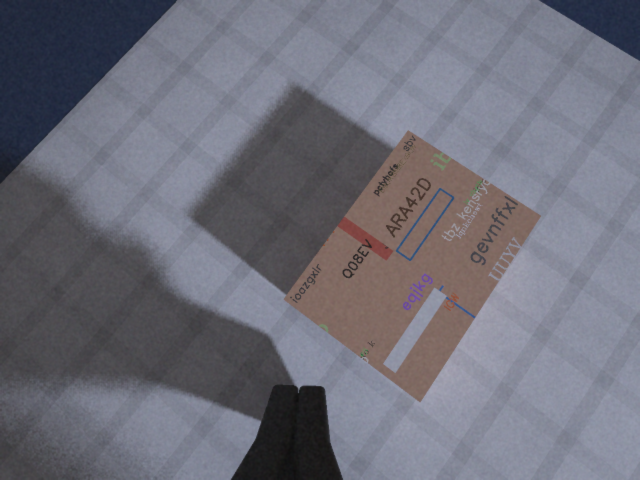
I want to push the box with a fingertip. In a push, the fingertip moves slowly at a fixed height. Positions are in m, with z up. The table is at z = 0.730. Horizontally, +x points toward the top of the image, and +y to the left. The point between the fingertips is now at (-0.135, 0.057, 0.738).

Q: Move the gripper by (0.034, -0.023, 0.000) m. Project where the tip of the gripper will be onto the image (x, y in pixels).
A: (360, 314)

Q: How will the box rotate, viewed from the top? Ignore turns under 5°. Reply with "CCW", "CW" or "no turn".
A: no turn
